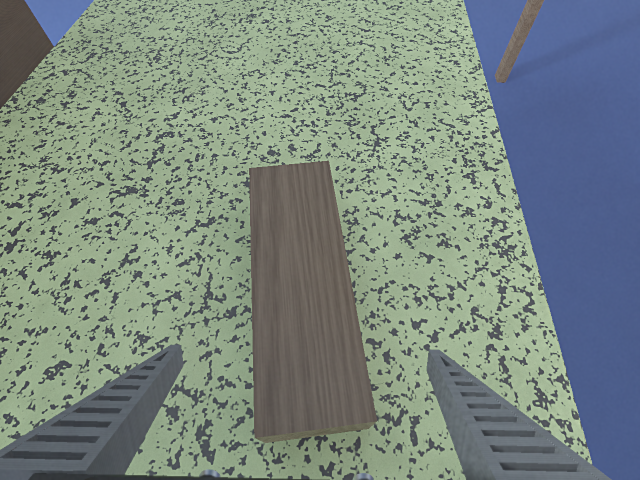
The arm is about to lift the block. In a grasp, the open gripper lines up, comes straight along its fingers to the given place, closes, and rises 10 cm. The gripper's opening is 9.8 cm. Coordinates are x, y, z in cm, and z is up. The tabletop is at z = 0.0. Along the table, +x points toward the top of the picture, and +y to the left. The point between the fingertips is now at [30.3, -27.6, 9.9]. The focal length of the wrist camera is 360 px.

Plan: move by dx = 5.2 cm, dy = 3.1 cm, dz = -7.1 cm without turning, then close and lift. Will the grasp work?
No.
